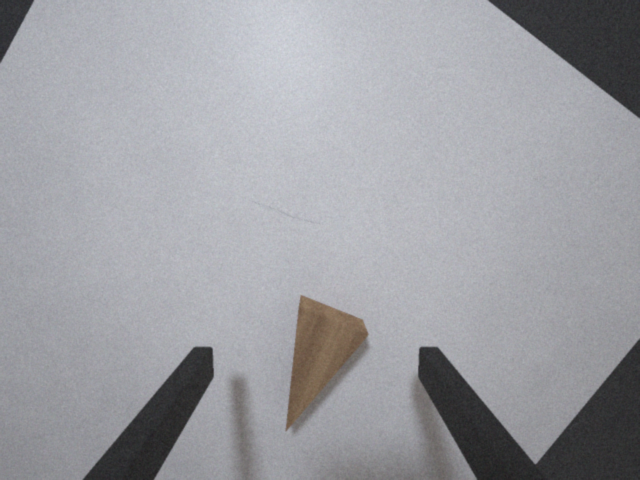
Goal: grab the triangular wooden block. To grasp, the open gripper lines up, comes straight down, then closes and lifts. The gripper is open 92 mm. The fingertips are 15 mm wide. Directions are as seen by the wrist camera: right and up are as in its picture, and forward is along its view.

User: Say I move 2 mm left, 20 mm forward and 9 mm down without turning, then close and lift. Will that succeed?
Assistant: No

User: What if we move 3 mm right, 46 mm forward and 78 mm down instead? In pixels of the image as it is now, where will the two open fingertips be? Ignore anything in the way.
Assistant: [244, 463] and [398, 462]

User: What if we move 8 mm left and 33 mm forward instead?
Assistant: [220, 338] and [385, 338]

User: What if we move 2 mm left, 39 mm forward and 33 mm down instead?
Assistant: [233, 392] and [393, 391]

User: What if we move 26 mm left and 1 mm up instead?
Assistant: [156, 359] and [359, 358]
